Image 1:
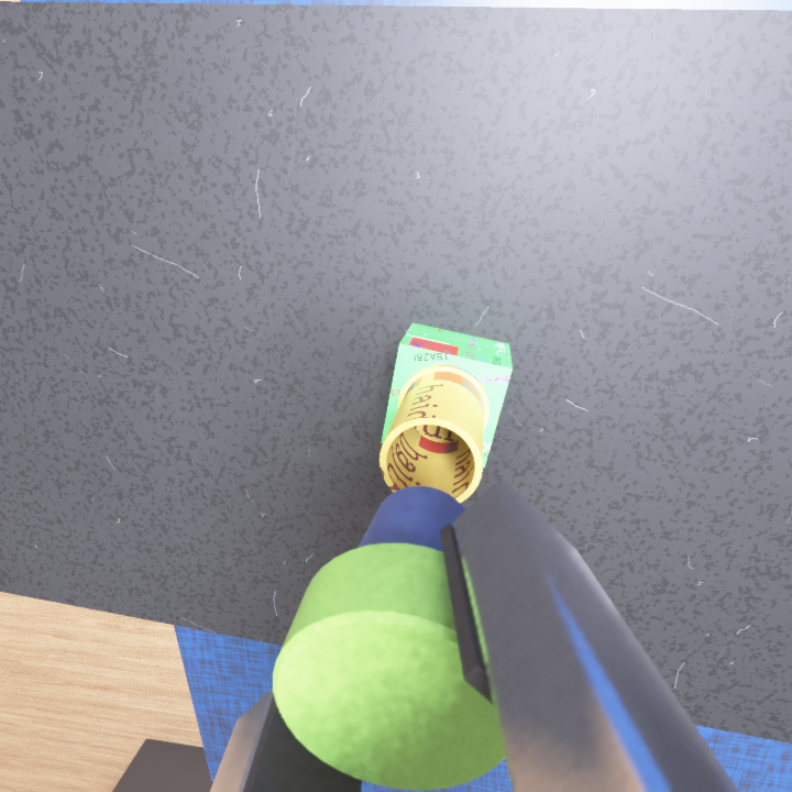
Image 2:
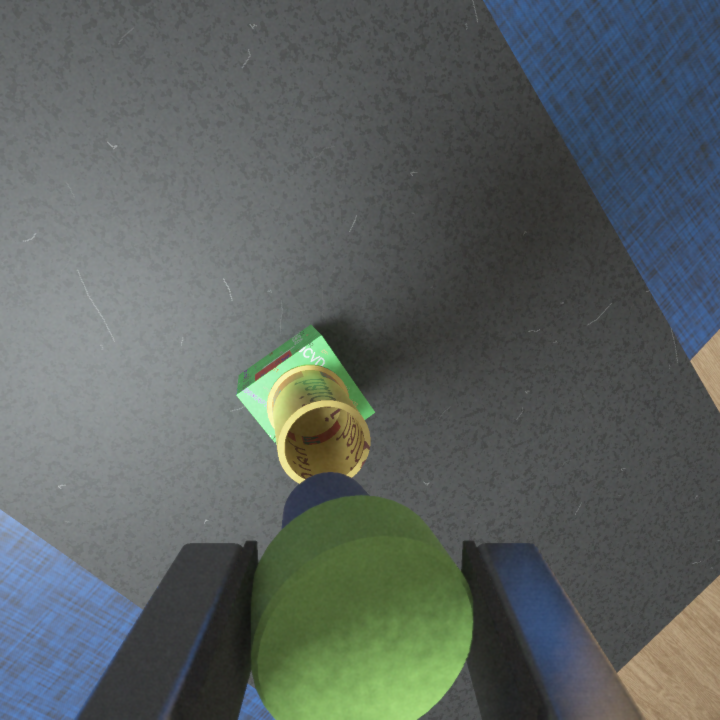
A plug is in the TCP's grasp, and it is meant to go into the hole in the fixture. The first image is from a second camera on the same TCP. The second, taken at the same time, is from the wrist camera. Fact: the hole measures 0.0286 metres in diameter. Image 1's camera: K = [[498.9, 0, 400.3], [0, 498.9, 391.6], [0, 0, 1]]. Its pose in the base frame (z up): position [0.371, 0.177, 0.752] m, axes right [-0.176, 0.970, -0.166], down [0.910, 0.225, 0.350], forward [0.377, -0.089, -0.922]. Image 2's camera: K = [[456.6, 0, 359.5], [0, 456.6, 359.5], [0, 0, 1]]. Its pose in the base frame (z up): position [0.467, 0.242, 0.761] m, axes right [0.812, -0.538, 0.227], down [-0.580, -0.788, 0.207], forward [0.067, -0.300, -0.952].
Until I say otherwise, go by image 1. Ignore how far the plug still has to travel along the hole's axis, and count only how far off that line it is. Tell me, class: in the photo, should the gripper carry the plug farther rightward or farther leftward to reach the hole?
It should carry it farther leftward.

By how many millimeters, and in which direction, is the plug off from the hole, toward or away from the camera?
6 mm toward the camera

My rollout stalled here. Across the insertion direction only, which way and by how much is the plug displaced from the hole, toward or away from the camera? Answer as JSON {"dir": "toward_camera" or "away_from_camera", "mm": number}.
{"dir": "toward_camera", "mm": 6}

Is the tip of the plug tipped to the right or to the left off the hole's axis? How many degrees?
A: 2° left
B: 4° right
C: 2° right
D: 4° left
A

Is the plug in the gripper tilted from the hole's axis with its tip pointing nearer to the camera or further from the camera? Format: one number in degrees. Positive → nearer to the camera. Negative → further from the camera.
1

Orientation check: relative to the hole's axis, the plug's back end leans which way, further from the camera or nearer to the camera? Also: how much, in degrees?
further, 1°
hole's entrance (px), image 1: [430, 465]
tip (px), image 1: [422, 527]
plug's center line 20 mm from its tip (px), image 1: [412, 588]
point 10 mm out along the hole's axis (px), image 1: [426, 481]
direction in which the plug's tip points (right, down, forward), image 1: [0.14, -0.38, 0.91]
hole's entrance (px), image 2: [325, 445]
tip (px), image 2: [326, 513]
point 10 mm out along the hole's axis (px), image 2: [329, 456]
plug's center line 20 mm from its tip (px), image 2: [341, 557]
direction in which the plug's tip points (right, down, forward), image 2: [-0.23, -0.17, 0.96]
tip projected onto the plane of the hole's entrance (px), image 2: [308, 452]
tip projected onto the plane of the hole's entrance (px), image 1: [438, 449]
